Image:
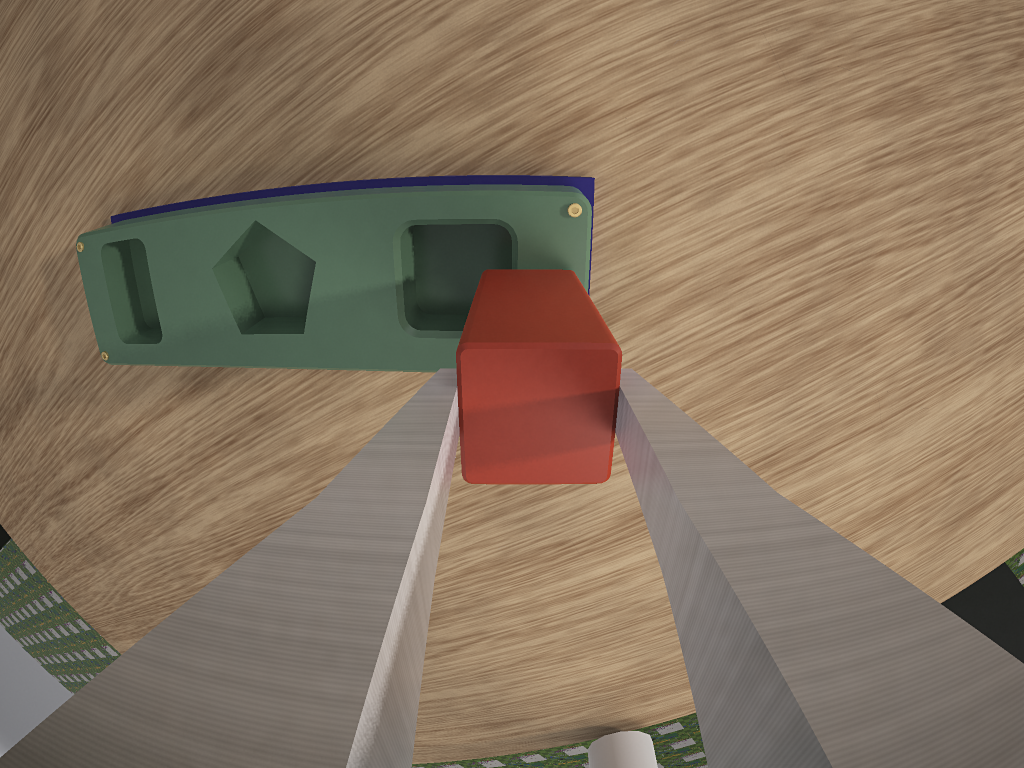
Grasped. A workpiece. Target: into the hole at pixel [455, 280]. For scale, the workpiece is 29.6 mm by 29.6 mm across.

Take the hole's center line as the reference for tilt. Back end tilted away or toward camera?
toward
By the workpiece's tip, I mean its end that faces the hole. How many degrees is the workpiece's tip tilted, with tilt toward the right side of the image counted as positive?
-2°
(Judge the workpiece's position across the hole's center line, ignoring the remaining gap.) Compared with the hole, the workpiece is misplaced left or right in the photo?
Right
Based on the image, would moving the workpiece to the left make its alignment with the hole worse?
No
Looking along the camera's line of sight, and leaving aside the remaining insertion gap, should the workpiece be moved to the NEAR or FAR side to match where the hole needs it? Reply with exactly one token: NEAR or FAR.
NEAR
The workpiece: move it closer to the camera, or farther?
Closer
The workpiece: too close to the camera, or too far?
Too far
